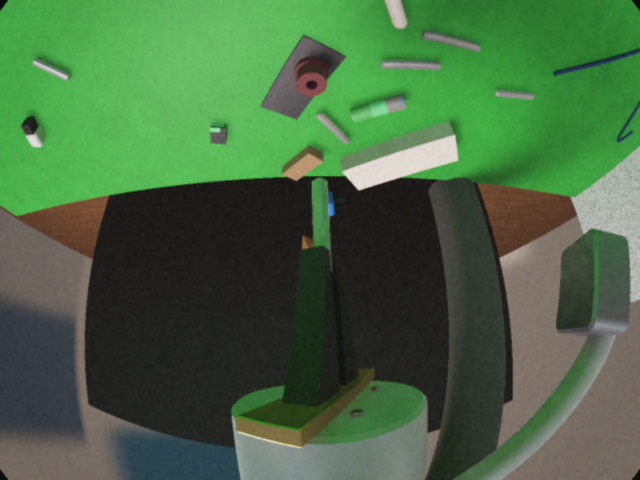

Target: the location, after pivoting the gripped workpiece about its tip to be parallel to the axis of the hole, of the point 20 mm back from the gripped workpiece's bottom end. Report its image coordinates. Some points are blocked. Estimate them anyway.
(321, 214)
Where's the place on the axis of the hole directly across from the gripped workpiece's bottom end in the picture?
(315, 175)
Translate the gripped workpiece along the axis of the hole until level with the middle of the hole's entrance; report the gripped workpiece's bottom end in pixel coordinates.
(314, 90)
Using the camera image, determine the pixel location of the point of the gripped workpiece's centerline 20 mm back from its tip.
(320, 214)
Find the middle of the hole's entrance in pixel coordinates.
(311, 85)
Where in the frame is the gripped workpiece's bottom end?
(319, 180)
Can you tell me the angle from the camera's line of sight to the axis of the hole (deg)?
33
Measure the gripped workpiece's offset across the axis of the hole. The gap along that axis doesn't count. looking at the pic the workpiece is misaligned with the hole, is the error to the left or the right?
to the right
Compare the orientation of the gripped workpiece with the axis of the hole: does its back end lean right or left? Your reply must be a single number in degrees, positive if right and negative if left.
-1
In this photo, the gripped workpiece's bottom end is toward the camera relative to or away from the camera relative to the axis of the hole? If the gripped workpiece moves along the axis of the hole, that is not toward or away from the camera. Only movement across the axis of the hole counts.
away
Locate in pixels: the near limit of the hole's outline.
(311, 80)
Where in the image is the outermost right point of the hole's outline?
(317, 84)
